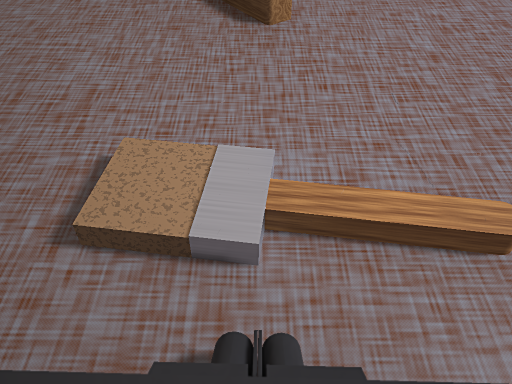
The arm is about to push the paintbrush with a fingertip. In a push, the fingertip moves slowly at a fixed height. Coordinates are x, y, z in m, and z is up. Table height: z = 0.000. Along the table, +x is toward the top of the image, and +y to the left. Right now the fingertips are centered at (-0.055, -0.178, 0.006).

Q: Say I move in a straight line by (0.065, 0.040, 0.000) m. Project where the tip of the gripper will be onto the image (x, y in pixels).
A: (161, 203)

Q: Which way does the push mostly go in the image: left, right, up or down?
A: up

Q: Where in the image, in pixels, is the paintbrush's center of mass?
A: (255, 201)

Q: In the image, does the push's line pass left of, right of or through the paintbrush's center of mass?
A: Left of it

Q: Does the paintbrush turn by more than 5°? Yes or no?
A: Yes
